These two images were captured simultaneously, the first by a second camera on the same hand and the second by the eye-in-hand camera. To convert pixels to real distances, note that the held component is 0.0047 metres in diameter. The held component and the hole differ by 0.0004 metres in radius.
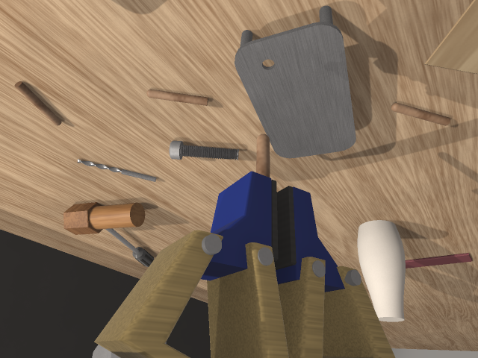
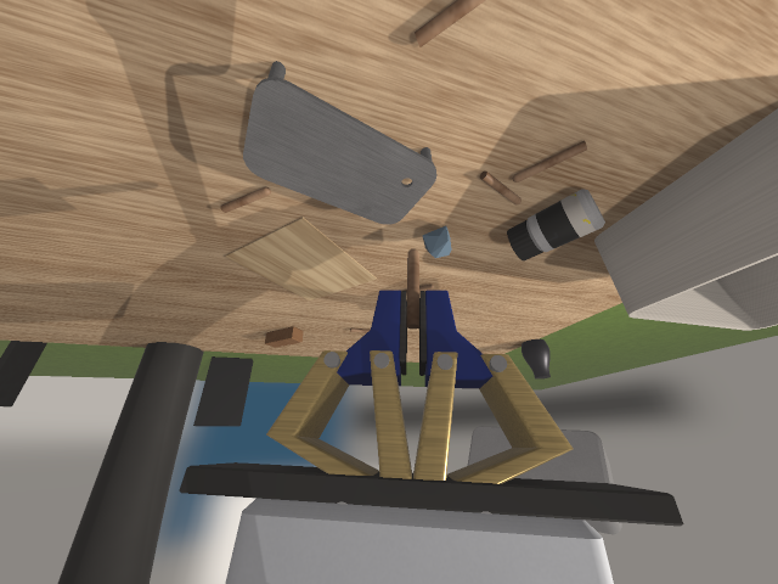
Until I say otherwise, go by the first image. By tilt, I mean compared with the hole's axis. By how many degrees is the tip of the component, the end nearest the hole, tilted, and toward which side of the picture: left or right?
3° to the left
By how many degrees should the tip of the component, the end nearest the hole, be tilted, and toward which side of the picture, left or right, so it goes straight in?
3° to the right
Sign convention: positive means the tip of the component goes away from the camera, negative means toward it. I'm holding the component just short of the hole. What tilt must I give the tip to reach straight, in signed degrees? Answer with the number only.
3
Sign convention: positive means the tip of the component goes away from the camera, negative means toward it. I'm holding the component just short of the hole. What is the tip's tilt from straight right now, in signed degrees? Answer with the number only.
-3
